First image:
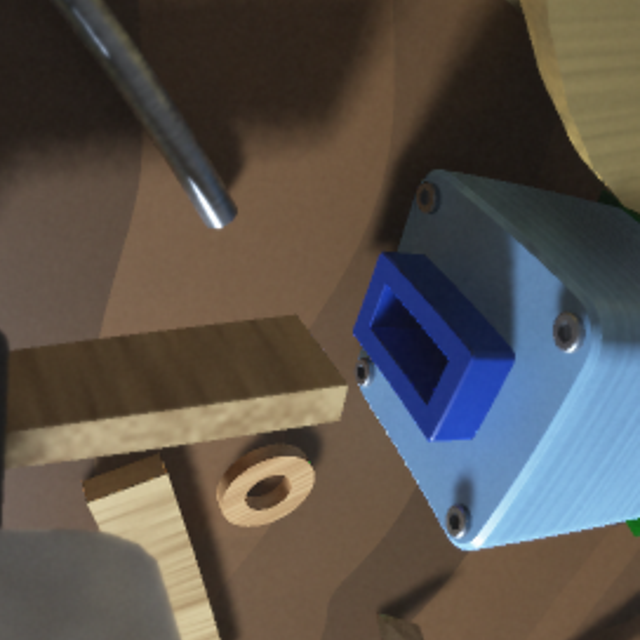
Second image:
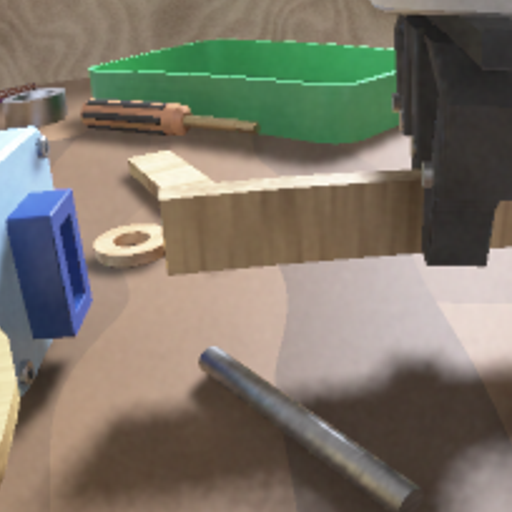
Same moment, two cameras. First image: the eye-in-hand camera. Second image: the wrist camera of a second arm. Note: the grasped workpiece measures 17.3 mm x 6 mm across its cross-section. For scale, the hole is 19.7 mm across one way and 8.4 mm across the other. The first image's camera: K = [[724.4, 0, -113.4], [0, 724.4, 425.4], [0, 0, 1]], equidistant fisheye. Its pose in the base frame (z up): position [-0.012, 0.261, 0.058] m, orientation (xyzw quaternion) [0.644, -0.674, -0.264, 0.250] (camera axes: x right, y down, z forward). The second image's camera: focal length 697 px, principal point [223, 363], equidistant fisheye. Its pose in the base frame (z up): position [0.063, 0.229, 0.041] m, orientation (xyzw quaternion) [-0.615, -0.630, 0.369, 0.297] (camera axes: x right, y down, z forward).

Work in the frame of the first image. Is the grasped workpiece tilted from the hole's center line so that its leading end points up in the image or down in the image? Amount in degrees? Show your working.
Leading end at [318, 364]
30 mm back along its center line: [120, 391]
If it were straight, that would be at [123, 367]
The difference has a component of 25.3 px down in the image
At about 7.61 px/mm, that's 25.3 / 7.61 = 3.3 mm
Its rear end leans asin(3.3 / 30) = 6° that way, so its leading end points up in the image
=> up, 6°
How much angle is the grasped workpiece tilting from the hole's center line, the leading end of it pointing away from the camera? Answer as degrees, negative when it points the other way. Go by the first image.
-6
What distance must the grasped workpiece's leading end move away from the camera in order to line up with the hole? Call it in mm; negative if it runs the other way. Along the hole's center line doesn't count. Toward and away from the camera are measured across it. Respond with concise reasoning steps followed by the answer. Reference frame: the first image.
The first image: leading end at [318, 364], hole at [406, 342]
The second image: leading end at [162, 232], hole at [73, 262]
Let g be the gap along the axis, d the offset away from the first image's camera, and s the offset downward in the first image
s ≈ 3.5 mm
In the first image it looks 13.0 mm out along the axis: 0.77 g + 0.63 d - 0.01 s = 13.0
In the second image it looks 18.7 mm out along the axis: 0.95 g + 0.27 d + 0.14 s = 18.7
Solving: g = 20.4 mm, d = -4.2 mm
=> 4.2
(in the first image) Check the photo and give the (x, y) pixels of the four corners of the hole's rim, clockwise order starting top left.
[385, 285], [447, 359], [426, 403], [369, 326]
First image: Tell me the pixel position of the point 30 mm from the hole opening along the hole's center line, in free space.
[247, 340]
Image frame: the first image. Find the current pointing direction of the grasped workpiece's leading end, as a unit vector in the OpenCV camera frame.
[0.98, -0.13, -0.14]
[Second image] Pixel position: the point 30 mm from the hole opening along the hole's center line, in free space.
[211, 254]
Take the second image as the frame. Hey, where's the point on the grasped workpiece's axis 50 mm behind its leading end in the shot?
[397, 212]
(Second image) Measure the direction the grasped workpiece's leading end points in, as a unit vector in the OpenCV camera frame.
[-0.99, 0.10, -0.03]
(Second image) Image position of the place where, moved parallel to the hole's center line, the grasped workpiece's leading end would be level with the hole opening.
[69, 239]
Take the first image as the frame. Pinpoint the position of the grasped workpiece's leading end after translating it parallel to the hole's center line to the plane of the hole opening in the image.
[422, 364]
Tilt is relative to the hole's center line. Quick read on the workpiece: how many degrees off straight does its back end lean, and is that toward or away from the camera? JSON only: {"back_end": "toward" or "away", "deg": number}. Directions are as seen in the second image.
{"back_end": "away", "deg": 8}
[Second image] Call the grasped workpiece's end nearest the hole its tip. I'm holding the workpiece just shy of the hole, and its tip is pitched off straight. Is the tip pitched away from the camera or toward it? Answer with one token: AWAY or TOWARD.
TOWARD
